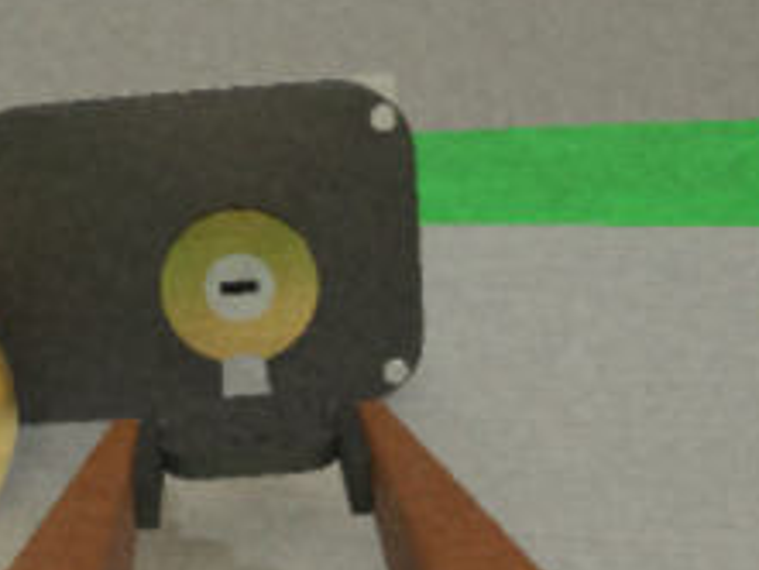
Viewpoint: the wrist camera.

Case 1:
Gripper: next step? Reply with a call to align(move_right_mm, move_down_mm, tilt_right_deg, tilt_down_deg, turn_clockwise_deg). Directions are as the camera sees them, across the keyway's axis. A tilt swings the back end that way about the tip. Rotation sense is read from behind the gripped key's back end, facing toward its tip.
align(0.1, 0.0, 0, 0, 0)
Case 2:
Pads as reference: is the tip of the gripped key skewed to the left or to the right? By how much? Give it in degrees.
0 degrees
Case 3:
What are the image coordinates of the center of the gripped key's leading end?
(244, 360)
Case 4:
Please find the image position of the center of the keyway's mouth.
(239, 287)
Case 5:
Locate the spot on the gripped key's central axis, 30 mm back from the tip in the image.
(249, 435)
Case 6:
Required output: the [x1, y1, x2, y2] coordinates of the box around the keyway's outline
[219, 278, 259, 296]
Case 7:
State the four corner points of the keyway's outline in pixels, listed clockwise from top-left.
(219, 281), (258, 278), (259, 293), (220, 296)
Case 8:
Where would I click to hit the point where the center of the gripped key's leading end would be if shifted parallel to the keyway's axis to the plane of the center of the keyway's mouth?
(238, 287)
